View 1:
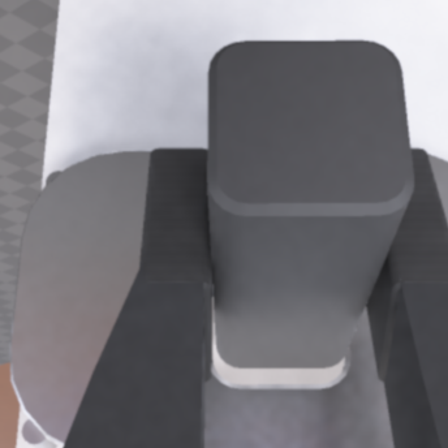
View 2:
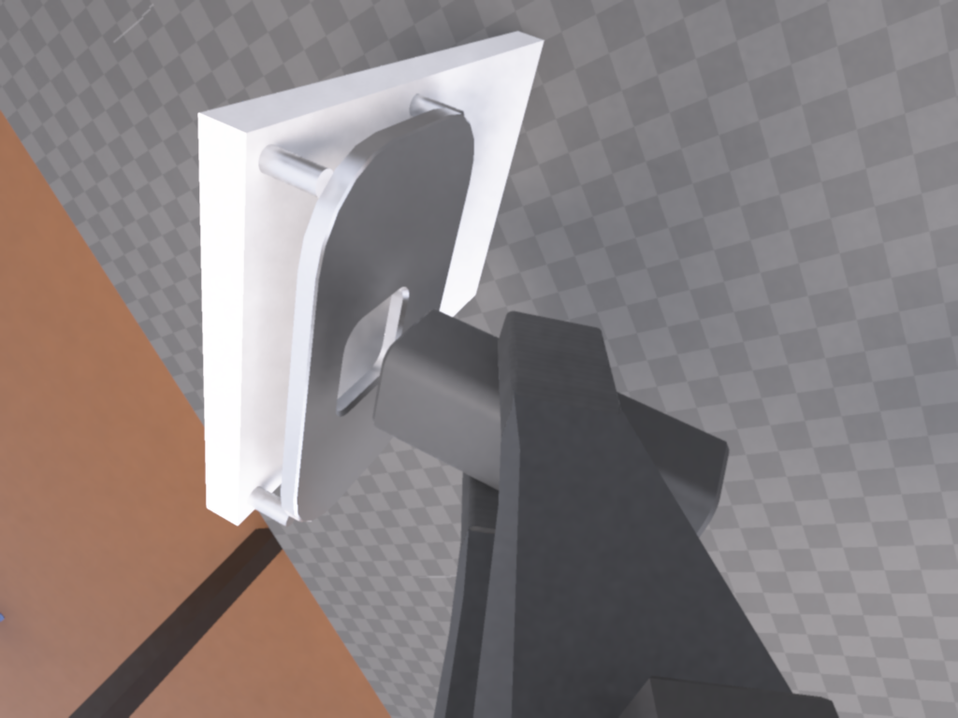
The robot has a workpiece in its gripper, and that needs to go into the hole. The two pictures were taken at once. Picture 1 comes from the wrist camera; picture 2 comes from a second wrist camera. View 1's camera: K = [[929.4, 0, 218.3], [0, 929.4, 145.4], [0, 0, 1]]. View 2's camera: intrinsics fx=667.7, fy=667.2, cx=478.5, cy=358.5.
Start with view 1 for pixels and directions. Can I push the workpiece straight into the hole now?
Yes. It's lined up and straight, so slide it straight in.
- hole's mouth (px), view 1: [278, 317]
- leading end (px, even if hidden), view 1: [280, 305]
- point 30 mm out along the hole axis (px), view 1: [287, 261]
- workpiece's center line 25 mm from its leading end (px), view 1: [287, 256]
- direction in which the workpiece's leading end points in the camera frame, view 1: [0.01, 0.46, 0.89]
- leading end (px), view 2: [402, 365]
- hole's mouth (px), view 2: [373, 351]
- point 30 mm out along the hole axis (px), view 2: [493, 410]
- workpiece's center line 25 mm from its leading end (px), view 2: [503, 414]
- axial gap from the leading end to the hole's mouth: 7.5 mm
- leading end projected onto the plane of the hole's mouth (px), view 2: [373, 351]
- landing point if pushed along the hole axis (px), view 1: [278, 318]

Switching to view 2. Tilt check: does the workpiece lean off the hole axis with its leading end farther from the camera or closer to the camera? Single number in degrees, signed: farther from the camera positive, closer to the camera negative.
0
